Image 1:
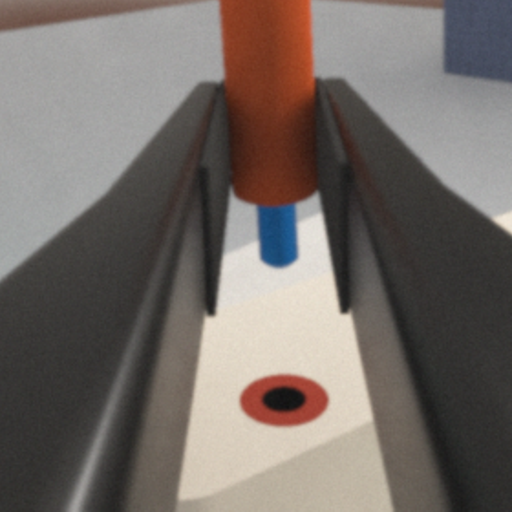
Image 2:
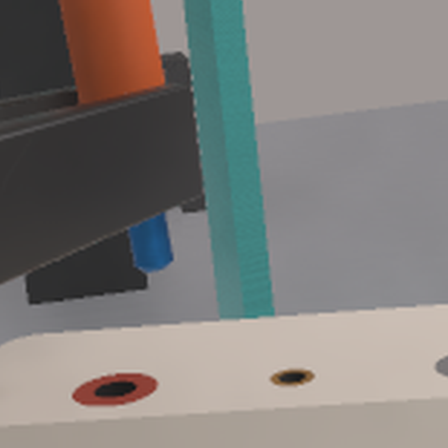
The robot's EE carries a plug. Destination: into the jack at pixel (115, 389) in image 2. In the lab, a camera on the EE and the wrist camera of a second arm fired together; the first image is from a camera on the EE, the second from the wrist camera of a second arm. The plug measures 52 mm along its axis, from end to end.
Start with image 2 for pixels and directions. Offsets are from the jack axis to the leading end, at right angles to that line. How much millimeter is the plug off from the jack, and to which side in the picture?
8 mm to the right
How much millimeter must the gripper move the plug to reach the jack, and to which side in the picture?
8 mm to the left
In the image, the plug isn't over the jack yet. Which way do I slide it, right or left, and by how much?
Left, 8 mm
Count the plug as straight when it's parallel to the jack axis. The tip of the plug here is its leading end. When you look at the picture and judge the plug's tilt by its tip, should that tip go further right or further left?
The tip should go further left.
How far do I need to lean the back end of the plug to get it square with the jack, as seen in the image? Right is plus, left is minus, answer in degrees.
3°
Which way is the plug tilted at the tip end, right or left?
Right
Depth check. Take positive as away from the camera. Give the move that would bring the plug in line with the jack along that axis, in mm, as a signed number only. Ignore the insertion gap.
-7
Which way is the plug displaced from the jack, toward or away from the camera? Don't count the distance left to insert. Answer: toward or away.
away
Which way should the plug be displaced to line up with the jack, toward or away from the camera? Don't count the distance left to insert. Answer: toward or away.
toward
